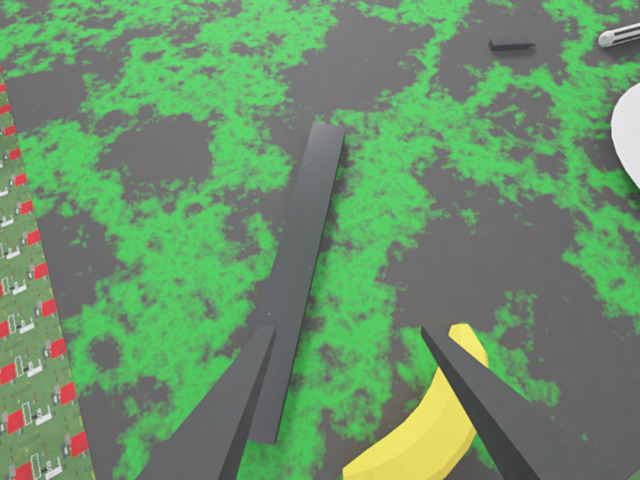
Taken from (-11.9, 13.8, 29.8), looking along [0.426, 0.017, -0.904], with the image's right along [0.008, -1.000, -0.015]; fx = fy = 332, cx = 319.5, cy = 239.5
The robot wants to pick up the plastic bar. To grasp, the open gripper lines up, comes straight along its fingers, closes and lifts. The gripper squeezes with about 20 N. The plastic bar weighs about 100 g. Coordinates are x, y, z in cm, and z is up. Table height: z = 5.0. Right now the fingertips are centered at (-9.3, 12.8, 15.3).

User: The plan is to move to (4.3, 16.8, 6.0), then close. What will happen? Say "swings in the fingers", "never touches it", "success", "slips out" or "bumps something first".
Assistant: bumps something first

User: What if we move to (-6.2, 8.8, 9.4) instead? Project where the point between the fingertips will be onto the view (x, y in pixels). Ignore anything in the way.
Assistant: (404, 296)

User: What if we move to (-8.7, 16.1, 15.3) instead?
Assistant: (272, 316)

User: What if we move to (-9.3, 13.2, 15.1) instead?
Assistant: (339, 330)

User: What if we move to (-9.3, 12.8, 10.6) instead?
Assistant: (343, 345)

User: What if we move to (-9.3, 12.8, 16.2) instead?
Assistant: (349, 326)

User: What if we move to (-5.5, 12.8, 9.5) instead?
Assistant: (340, 286)

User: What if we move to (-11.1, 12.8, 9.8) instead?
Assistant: (342, 381)

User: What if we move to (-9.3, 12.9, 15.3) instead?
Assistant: (345, 329)
